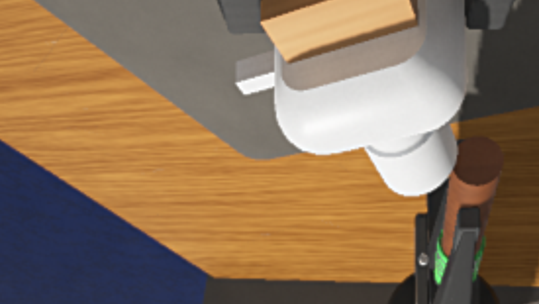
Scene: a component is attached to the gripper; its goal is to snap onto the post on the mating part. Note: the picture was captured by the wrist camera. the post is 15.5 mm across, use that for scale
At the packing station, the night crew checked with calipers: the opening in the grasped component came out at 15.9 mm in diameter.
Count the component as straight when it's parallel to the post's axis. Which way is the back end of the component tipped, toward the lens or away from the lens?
Away from the lens
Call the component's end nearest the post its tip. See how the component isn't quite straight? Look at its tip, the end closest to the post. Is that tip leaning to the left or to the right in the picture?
Right
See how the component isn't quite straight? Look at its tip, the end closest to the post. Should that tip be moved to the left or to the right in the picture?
Left
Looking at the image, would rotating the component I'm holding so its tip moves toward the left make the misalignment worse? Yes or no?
No
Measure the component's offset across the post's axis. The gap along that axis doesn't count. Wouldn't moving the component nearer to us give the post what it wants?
No
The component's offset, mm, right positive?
-16.3 mm
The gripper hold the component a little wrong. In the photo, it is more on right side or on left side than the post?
Left side
